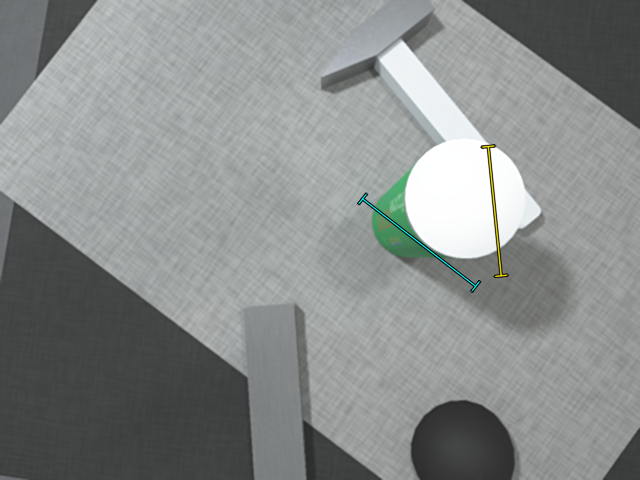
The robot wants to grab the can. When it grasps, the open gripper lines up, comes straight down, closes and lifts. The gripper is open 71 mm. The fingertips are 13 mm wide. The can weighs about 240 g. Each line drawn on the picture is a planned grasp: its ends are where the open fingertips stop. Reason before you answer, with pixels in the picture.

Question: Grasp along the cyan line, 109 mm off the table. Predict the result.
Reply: Open fingertips: (362, 198) and (475, 286)
Way in: clear.
The fingers overlap it by 25 mm from their tips.
They meet a corner or a slope.
That's too steep for friction to hold.
Answer: It slips out as the fingers close.
